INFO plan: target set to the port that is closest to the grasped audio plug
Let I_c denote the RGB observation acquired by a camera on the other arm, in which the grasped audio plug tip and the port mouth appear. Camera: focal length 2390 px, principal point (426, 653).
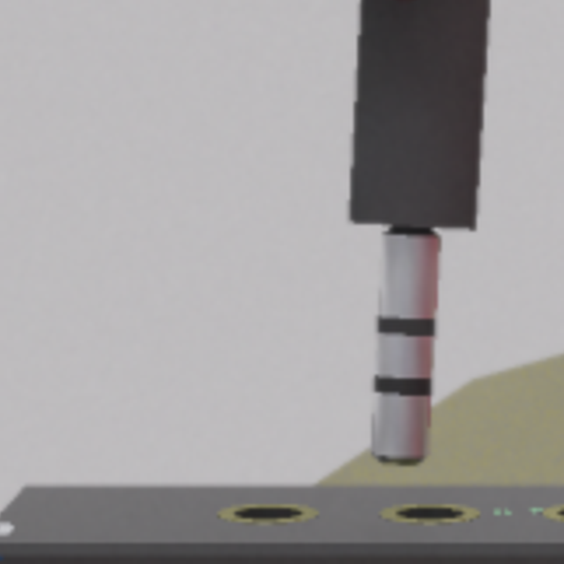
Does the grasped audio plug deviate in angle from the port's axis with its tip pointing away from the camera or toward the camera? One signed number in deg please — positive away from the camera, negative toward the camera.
-4.1

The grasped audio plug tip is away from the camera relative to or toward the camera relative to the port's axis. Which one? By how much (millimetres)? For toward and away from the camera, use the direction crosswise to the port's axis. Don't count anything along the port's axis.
away, 1 mm

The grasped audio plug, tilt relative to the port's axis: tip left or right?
left

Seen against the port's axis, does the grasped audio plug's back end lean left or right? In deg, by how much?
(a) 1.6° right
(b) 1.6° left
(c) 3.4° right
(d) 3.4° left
c
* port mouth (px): (430, 513)
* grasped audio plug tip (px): (398, 463)
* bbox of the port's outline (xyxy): [395, 507, 464, 520]
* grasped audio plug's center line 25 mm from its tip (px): (423, 35)
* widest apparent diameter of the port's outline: 69 px
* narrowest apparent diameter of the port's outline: 13 px
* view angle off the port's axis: 79.0°
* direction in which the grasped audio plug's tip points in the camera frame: [-0.06, 0.98, 0.18]
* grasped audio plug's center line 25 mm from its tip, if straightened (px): (397, 33)
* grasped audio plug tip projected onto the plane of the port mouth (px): (398, 510)
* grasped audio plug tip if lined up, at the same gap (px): (430, 466)
